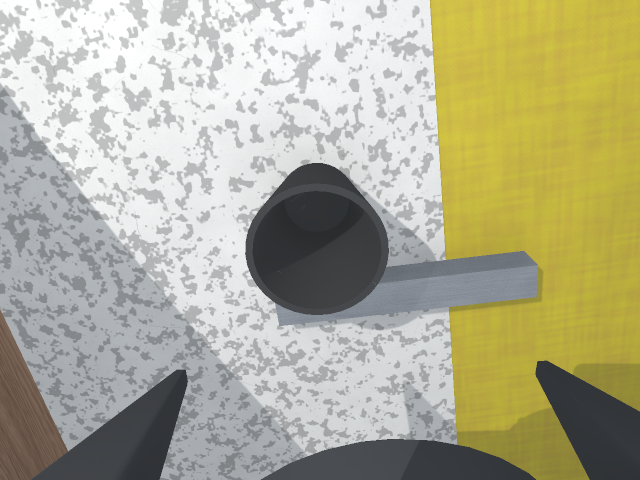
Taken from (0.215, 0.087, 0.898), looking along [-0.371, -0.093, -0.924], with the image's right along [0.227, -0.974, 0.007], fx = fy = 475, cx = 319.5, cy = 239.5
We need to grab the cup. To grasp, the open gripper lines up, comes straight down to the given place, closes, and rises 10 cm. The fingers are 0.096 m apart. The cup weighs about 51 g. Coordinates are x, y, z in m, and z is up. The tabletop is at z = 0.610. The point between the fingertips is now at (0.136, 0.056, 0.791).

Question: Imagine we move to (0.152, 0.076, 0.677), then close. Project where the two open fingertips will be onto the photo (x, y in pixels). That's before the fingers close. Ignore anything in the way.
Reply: (209, 189) and (409, 184)

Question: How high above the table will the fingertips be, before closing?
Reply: 0.067 m

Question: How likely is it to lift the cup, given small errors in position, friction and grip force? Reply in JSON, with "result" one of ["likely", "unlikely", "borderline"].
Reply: {"result": "unlikely"}
